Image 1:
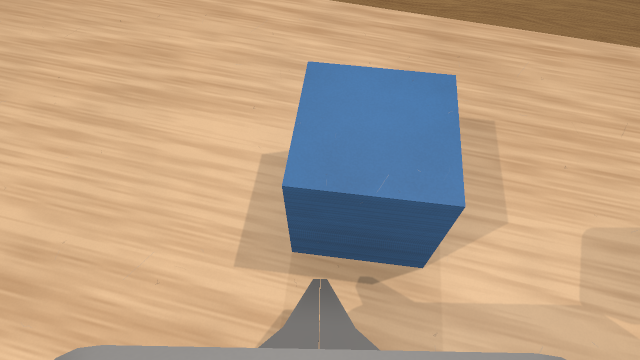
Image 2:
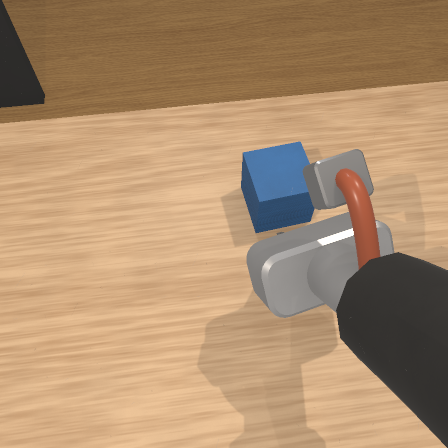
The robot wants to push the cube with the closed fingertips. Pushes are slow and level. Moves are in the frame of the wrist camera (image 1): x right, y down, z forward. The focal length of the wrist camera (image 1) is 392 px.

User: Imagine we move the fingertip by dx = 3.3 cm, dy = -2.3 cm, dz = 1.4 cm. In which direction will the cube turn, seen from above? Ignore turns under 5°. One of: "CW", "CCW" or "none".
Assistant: CCW
